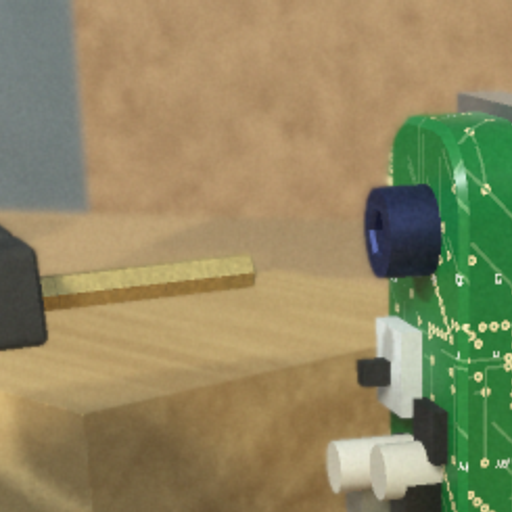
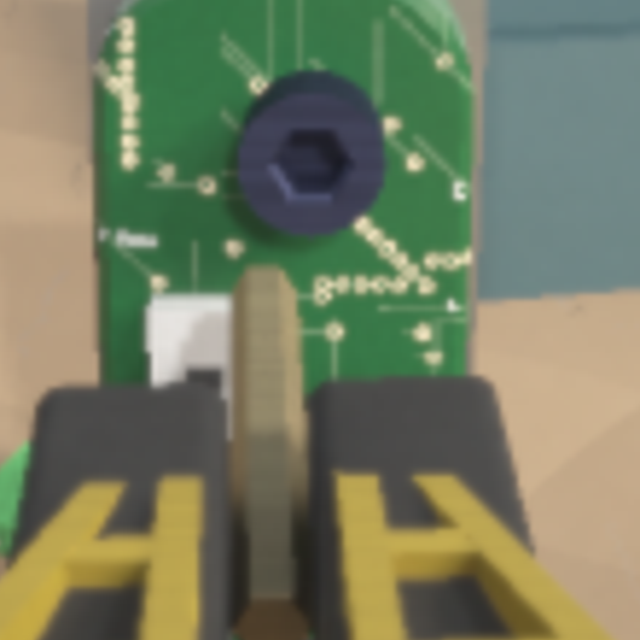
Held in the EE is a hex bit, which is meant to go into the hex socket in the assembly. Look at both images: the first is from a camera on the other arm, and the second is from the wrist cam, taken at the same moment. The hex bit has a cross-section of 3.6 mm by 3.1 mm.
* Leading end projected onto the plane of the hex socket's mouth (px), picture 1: (370, 261)
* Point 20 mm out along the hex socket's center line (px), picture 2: (307, 289)
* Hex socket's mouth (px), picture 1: (376, 233)
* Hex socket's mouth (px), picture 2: (311, 165)
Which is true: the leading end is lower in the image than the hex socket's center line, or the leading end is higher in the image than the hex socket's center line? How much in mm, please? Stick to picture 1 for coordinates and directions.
3 mm lower
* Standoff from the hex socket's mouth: 12 mm
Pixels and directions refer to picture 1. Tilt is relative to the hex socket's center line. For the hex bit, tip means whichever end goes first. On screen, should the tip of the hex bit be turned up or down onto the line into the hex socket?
down
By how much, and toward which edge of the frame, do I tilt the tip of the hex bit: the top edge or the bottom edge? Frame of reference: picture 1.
3° toward the bottom edge
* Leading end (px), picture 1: (251, 269)
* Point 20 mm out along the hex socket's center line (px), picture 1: (180, 245)
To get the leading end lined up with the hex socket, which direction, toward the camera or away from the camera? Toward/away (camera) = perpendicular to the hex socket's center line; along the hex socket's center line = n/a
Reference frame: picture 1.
Toward
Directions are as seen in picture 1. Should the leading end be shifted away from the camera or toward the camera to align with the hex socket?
Toward
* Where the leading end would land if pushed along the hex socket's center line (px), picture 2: (270, 216)
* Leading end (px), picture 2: (263, 292)
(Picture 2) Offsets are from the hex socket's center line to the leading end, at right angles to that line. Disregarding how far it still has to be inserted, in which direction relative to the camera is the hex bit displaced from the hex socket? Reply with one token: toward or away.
away
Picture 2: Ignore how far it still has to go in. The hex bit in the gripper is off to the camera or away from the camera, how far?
Away from the camera, 3 mm.
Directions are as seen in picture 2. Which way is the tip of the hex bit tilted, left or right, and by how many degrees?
Left, 3 degrees
